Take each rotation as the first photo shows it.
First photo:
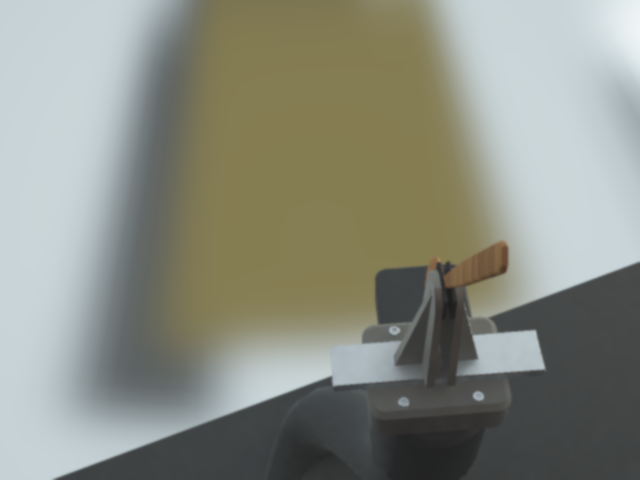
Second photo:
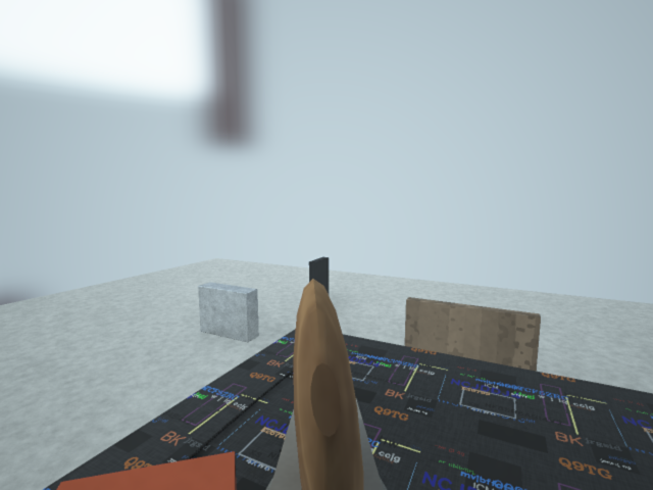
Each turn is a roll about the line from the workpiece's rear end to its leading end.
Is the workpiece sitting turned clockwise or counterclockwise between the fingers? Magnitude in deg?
clockwise, 6.1°

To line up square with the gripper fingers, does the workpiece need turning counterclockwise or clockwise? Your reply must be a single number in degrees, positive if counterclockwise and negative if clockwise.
+6.1
